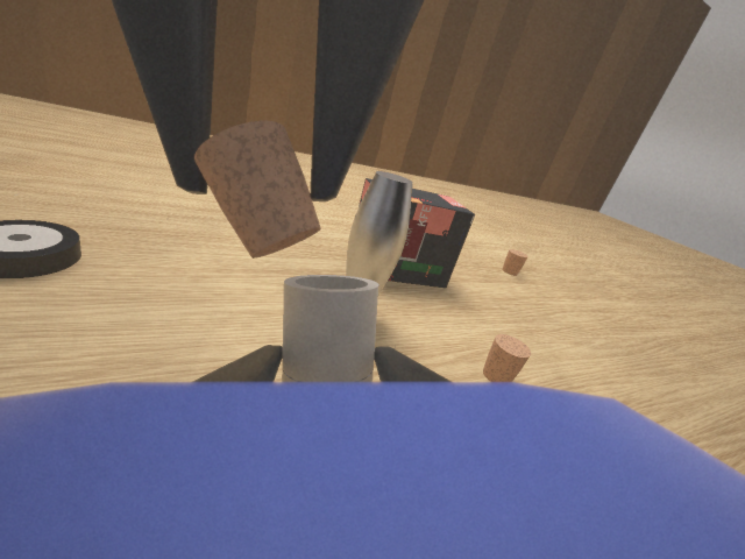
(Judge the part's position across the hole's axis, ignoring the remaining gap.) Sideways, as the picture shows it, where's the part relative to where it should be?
Too far left

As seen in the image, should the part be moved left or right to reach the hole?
Right

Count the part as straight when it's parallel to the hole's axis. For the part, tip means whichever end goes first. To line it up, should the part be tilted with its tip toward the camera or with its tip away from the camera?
Tilt it 10.1° with its tip away from the camera.

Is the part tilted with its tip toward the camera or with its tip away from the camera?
It's tilted 10.1° with its tip toward the camera.

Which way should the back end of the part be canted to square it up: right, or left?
It should be canted right.

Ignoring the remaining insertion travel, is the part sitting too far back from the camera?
No.

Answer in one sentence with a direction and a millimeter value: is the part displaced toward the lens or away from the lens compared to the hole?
It is displaced 15.2 mm toward the lens.

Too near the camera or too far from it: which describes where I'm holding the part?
Too near the camera.
